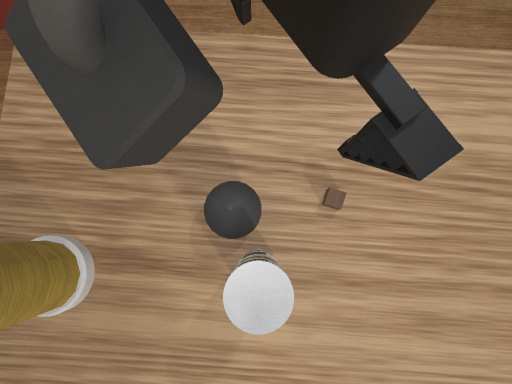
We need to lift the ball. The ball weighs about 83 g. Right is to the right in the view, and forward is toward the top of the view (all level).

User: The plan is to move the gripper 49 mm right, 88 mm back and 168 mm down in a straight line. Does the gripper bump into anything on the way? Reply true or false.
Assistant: true
